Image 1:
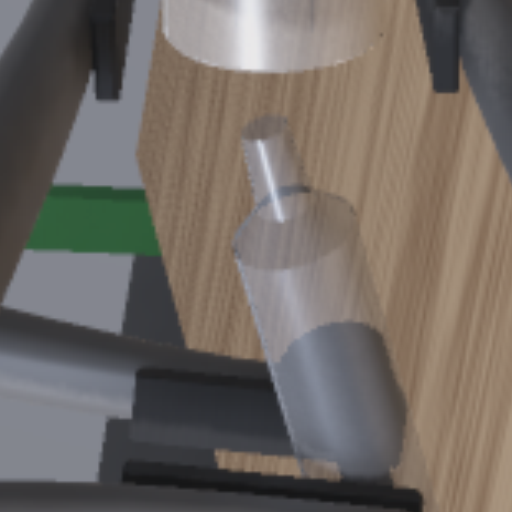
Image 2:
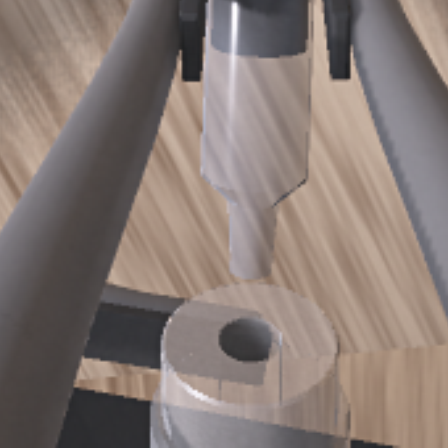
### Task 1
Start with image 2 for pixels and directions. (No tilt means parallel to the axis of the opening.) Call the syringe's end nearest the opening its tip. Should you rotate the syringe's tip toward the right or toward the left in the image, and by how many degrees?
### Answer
Toward the right, 2°

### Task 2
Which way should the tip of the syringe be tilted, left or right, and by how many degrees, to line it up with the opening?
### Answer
Right, 2 degrees

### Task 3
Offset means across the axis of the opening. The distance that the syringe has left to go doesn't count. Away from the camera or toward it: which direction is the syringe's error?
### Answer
Toward the camera.

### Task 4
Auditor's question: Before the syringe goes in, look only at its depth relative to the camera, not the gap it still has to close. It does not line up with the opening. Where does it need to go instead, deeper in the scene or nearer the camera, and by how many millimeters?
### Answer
Deeper in the scene, 1.3 mm

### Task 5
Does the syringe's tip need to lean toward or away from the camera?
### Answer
It needs to lean away from the camera.

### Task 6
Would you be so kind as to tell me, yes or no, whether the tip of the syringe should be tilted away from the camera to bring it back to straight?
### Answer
Yes
